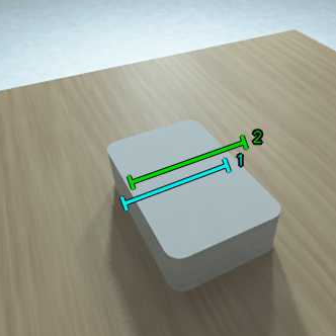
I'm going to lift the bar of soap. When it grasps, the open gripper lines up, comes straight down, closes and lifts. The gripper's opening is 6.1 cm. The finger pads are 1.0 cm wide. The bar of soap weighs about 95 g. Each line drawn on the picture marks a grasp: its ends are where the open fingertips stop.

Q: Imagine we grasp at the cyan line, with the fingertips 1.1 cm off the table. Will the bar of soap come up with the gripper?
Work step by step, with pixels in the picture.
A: Open fingertips: (124, 203) and (226, 165)
Way in: clear.
The fingers overlap it by 1.4 cm from their tips.
Width at the pads: 5.5 cm
Once gripped, the pads press on it head-on.
Weight: about 95 g
Center of mass: (186, 193), 1.0 cm horizontally from the middle of where it's gripped
The pads can hold that.
Answer: Yes.
